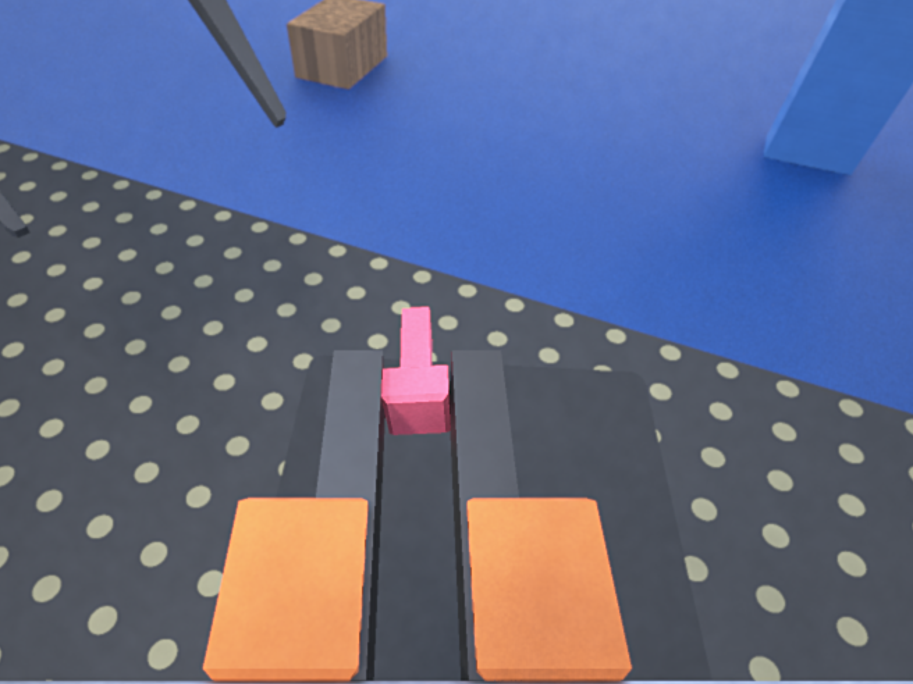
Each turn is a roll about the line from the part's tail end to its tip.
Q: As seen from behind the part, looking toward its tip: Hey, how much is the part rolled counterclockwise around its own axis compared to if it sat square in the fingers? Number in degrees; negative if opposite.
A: 5

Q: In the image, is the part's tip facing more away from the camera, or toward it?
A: away
